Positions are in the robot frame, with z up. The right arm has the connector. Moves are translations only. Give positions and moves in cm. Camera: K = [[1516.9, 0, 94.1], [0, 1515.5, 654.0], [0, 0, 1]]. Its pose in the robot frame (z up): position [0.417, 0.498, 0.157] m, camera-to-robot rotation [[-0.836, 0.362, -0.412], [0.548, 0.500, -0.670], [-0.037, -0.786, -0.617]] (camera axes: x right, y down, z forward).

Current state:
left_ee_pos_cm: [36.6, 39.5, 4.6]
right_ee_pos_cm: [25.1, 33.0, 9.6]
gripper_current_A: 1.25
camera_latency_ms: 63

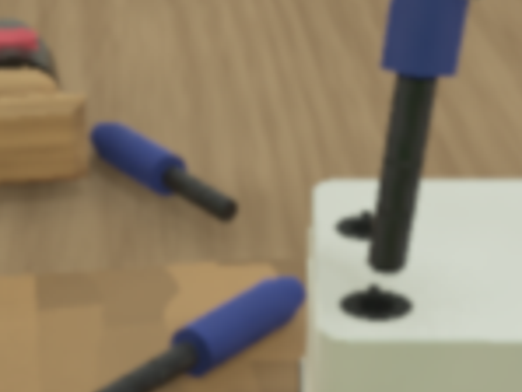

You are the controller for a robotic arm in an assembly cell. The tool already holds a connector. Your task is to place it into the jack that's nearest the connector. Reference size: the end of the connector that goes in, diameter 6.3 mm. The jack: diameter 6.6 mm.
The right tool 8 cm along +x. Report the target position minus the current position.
[8.0, 0.0, 0.0]
